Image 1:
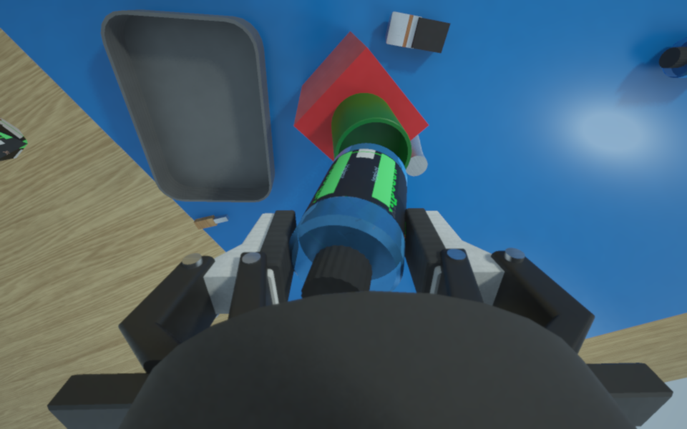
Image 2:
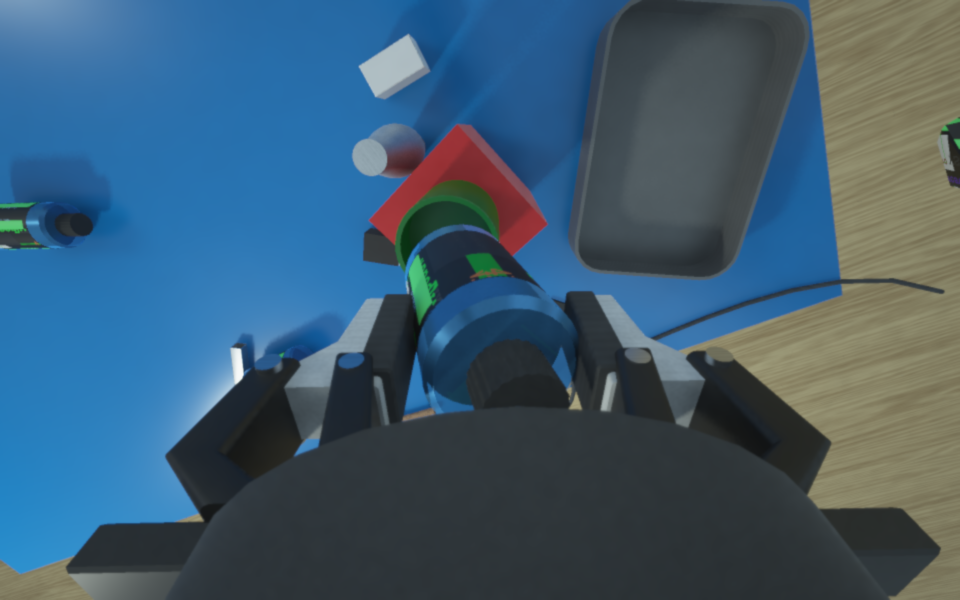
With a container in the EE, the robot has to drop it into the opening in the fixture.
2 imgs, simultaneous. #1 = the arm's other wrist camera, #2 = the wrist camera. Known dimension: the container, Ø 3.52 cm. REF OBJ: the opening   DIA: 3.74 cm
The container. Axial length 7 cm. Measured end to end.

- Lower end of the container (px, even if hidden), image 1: (367, 178)
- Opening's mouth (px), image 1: (373, 156)
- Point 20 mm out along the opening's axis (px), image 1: (379, 175)
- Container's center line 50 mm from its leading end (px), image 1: (347, 250)
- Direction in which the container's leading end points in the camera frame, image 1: [0.20, -0.55, 0.81]
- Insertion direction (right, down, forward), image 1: [-0.07, -0.60, 0.80]
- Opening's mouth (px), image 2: (447, 248)
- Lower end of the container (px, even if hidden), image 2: (457, 274)
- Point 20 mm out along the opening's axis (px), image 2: (440, 265)
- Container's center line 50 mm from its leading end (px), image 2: (497, 354)
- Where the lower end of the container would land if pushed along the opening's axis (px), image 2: (463, 252)
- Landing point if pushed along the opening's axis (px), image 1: (361, 154)
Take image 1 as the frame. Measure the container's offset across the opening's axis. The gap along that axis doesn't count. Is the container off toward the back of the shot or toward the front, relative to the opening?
Toward the front
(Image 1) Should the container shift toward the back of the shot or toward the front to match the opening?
Toward the back
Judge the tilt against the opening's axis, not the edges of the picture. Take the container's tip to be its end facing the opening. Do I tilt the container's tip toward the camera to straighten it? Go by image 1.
Yes.
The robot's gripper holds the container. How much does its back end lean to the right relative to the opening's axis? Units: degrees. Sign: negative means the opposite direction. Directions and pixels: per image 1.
-14
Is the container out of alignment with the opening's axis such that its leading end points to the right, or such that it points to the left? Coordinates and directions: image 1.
Right
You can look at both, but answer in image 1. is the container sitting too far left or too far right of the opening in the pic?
too far left
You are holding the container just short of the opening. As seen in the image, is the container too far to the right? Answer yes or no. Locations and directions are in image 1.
No
